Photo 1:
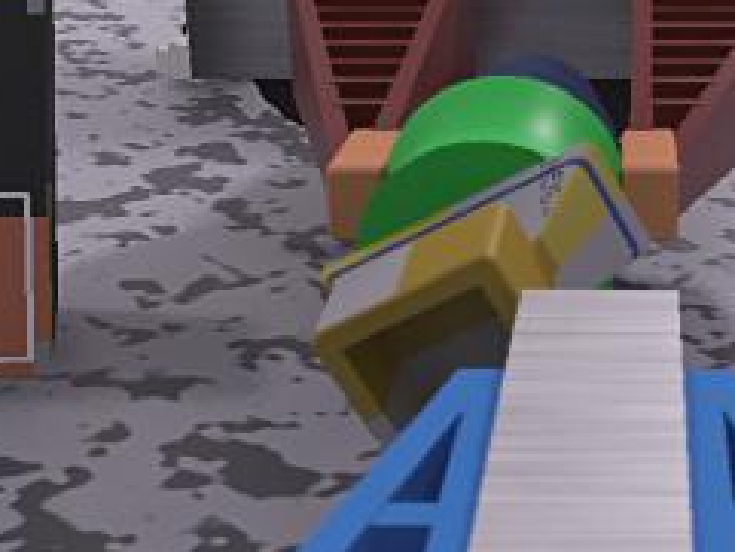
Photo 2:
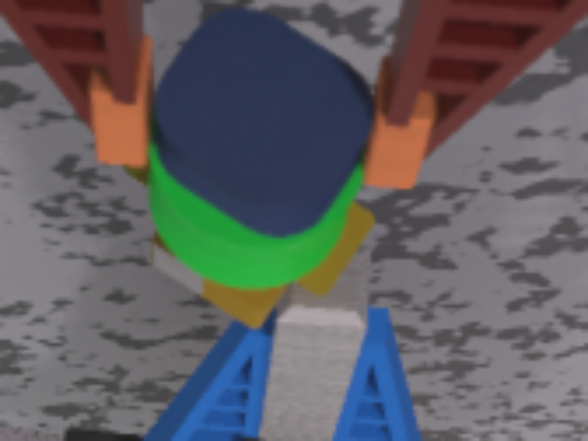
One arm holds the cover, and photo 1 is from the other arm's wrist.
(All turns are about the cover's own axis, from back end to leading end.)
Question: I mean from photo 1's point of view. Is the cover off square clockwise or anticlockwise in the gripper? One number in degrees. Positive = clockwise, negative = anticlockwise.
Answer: -28
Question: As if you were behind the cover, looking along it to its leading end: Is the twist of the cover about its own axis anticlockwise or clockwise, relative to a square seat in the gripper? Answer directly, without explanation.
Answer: clockwise
